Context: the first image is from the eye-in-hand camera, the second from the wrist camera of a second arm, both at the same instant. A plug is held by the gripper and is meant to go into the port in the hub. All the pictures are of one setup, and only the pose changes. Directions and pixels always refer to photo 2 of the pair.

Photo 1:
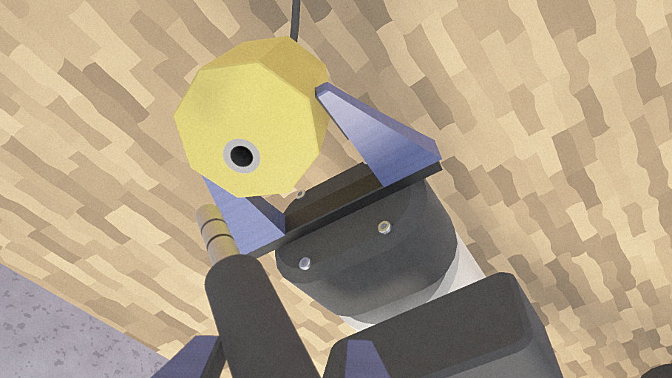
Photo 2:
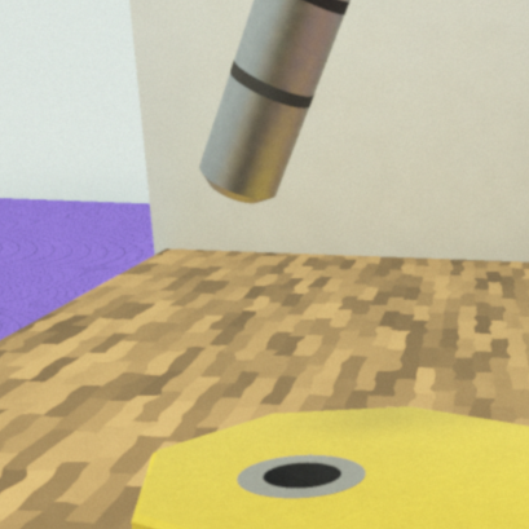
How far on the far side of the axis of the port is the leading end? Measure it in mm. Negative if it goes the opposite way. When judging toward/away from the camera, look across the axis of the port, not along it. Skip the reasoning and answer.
-1
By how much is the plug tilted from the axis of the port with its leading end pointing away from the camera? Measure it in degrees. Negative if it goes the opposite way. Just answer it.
23
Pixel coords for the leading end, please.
(235, 189)
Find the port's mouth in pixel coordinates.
(302, 475)
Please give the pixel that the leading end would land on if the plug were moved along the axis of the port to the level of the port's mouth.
(240, 484)

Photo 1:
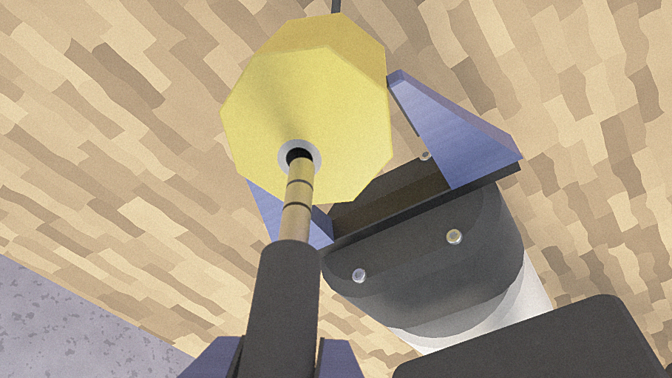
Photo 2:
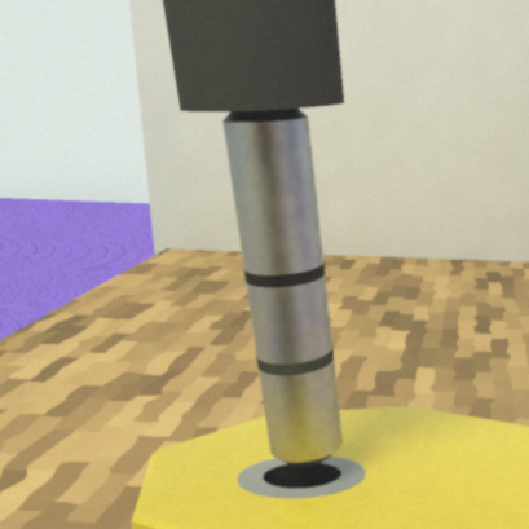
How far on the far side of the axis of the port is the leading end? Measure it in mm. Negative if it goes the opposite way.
-1
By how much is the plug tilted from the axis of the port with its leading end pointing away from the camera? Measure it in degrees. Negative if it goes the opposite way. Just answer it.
10
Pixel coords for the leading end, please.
(307, 453)
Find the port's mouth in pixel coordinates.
(302, 475)
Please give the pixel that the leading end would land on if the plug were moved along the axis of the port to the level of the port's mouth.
(307, 479)

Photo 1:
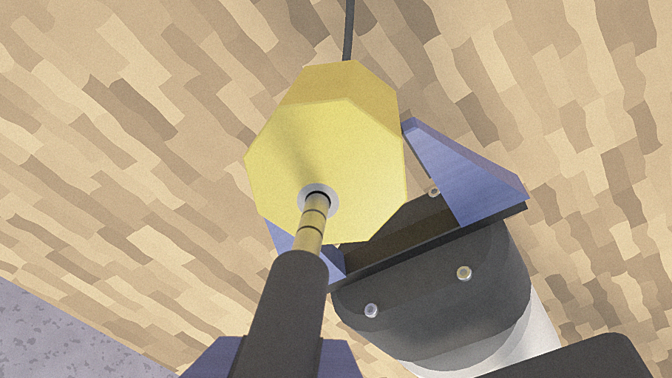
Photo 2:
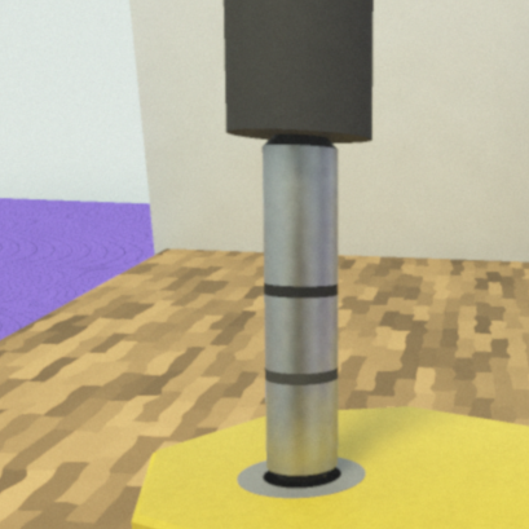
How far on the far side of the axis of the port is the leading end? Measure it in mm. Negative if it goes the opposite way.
0
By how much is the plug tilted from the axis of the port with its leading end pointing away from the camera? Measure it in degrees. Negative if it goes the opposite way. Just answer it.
0
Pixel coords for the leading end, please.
(302, 473)
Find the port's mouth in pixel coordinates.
(302, 475)
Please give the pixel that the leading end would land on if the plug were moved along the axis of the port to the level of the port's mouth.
(302, 475)
